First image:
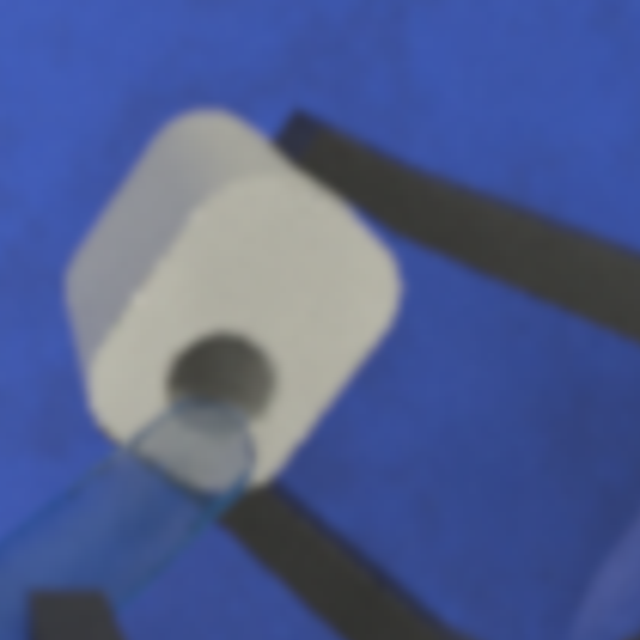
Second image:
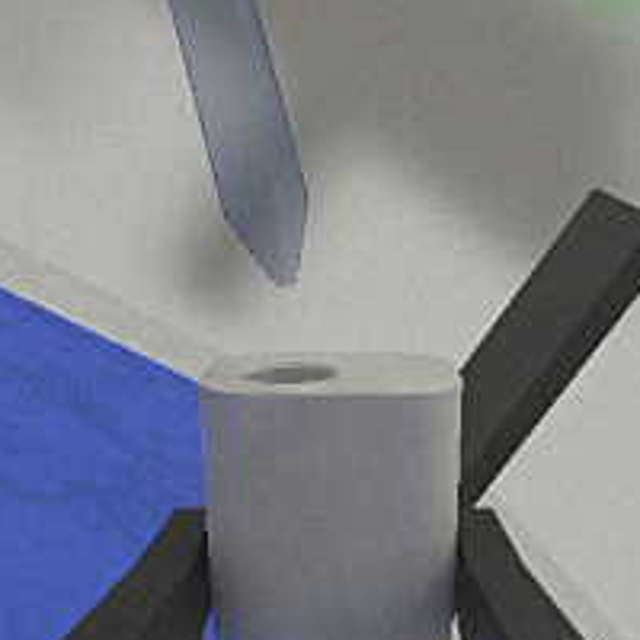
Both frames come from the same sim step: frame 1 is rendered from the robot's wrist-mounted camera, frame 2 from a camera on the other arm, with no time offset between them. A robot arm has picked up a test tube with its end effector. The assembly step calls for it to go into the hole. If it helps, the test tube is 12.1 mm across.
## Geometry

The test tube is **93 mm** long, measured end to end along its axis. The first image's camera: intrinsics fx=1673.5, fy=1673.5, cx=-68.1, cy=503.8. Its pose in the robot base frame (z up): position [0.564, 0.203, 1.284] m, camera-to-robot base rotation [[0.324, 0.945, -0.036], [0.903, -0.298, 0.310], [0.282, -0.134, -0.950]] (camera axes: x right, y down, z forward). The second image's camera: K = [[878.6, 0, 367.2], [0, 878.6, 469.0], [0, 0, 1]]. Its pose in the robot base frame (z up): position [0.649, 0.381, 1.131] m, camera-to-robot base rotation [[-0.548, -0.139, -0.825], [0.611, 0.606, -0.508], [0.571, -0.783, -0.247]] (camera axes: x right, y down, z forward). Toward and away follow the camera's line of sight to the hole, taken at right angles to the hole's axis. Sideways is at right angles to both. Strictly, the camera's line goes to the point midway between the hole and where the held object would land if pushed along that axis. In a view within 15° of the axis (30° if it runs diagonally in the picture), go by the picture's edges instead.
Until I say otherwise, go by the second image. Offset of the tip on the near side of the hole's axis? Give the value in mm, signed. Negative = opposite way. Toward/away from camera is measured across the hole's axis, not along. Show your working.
The second image: tip at [286, 282], hole at [288, 372]
The first image: tip at [236, 421], hole at [220, 387]
Let g be the gap along the axis, d the offset away from the second image's camera, and s the offset to the right in the second image
s ≈ 0.1 mm
In the second image it looks 12.3 mm out along the axis: 0.98 g + 0.21 d = 12.3
In the first image it looks 4.3 mm out along the axis: 0.35 g - 0.75 d - 0.56 s = 4.3
Solving: g = 12.5 mm, d = 0.0 mm
Final answer: 0.0

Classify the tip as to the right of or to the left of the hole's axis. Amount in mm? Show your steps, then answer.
Tip at [286, 282], hole at [288, 372]
Gap along the axis ≈ 12.6 mm
Pushed straight in, it lands at [289, 372]
Its miss has a component of 0.7 px right
Scale that way ≈ 7.04 px/mm
Offset = 0.7 / 7.04 = 0.1 mm
Final answer: right, 0.1 mm

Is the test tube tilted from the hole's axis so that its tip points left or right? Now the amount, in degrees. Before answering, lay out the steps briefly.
Tip at [286, 282]
30 mm back along its center line: [233, 83]
If it were straight, that would be at [279, 43]
The difference has a component of 49.3 px left
At about 7.5 px/mm, that's 49.3 / 7.5 = 6.6 mm
Its tail end leans asin(6.6 / 30) = 13° that way, so its tip points right
Final answer: right, 13 degrees

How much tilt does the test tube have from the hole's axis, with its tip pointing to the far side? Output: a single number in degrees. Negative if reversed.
-26

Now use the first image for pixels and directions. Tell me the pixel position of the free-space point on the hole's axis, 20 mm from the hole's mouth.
[246, 445]

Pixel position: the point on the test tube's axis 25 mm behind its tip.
[152, 495]

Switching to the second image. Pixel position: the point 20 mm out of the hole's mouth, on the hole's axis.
[284, 227]

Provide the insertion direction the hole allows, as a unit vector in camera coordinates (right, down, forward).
[0.00, 0.95, 0.32]

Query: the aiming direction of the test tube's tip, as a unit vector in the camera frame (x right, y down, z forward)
[0.26, 0.96, -0.10]

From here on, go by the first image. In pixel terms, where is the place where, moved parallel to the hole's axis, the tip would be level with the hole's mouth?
[219, 386]
